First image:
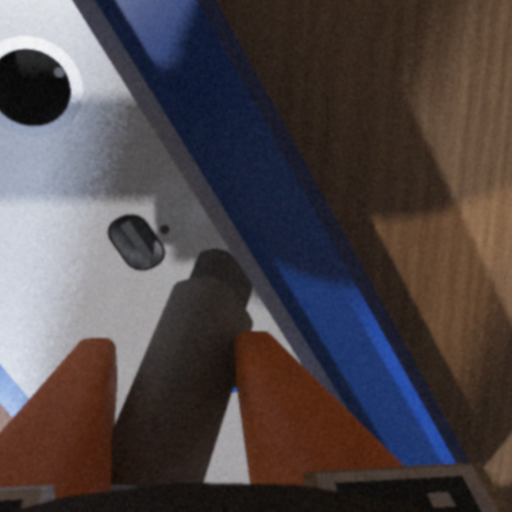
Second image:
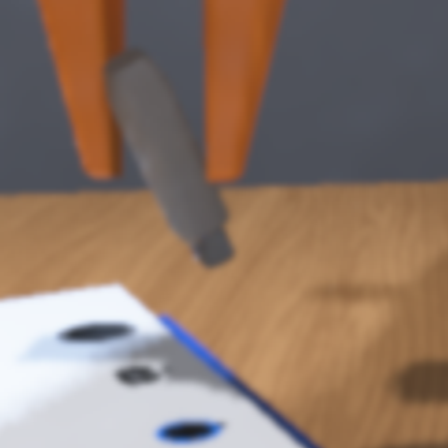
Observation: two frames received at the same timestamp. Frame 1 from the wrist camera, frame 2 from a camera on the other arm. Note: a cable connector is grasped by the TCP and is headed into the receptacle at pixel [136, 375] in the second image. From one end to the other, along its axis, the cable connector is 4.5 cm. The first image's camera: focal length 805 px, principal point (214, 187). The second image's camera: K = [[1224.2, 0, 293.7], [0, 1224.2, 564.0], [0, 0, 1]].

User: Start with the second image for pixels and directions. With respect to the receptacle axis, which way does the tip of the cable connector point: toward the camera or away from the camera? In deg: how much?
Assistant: away, 12°
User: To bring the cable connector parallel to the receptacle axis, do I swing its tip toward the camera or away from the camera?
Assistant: toward
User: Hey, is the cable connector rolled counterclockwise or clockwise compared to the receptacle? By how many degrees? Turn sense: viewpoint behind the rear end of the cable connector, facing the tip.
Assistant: clockwise, 1°
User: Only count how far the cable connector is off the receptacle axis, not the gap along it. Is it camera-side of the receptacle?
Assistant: No.
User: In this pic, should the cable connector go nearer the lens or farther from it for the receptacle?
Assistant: Nearer
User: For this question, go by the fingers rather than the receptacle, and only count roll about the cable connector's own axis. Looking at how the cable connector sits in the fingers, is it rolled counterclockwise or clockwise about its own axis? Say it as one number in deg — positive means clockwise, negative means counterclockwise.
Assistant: -31
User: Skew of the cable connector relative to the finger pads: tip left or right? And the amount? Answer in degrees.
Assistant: right, 20°
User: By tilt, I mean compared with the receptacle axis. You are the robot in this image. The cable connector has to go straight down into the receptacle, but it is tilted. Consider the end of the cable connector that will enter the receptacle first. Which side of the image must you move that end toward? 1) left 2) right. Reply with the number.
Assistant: 1
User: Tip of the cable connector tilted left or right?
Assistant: Right
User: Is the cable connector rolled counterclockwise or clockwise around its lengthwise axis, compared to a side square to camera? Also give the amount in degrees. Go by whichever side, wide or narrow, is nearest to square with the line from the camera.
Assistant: Hard to tell from this view: probably between 4° counterclockwise and 34° counterclockwise. I'd look again from closer, or from another side.
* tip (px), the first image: (225, 272)
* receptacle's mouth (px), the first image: (136, 242)
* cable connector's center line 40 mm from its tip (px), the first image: (151, 472)
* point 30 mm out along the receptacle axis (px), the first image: (123, 328)
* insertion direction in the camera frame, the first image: [-0.01, -0.45, 0.89]
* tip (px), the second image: (215, 255)
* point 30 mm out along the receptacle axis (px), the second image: (121, 240)
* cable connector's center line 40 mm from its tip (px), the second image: (134, 84)
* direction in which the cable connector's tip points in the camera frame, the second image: [0.36, 0.70, 0.62]
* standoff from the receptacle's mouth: 25 mm
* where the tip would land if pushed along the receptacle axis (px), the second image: (224, 363)
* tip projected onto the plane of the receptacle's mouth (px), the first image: (223, 207)
